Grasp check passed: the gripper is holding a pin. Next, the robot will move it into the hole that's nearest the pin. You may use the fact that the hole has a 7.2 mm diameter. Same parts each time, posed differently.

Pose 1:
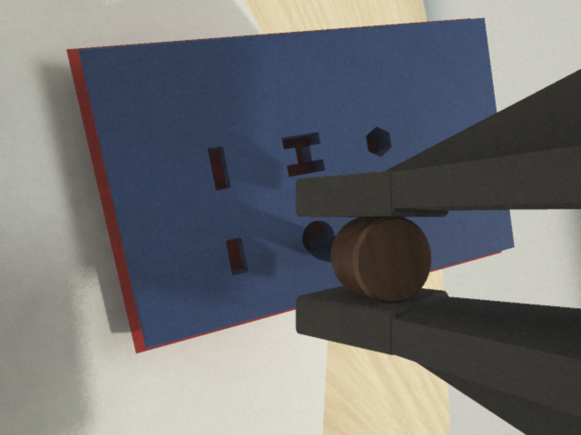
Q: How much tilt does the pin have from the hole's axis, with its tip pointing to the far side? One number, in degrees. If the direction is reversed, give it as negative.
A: 1

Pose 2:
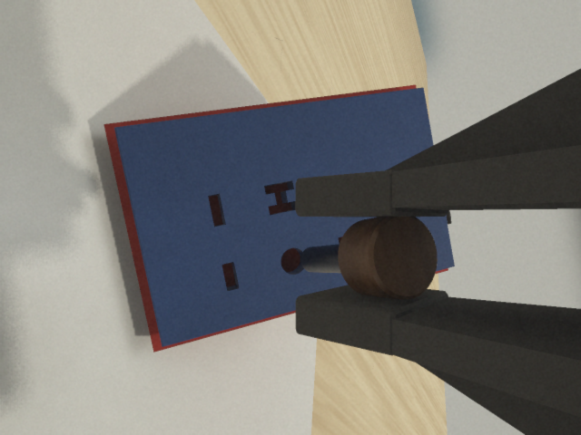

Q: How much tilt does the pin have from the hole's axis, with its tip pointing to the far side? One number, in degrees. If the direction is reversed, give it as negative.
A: -6
